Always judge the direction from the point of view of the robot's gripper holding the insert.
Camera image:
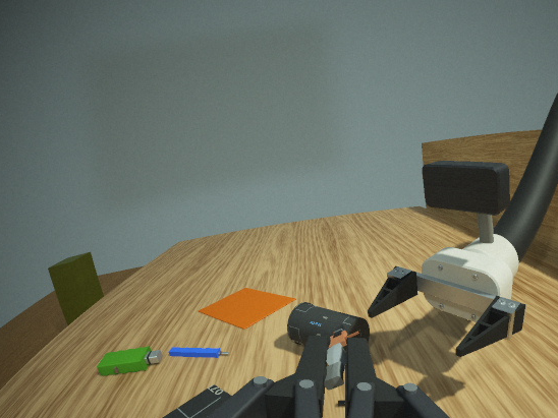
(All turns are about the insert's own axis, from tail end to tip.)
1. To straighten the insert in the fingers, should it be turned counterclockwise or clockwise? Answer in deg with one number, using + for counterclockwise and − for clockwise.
-30
